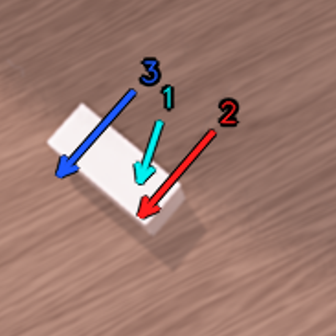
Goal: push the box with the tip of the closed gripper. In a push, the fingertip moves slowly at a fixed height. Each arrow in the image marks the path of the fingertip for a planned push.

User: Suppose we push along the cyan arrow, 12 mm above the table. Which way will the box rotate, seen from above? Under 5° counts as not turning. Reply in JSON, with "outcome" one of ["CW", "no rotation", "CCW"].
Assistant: {"outcome": "CW"}
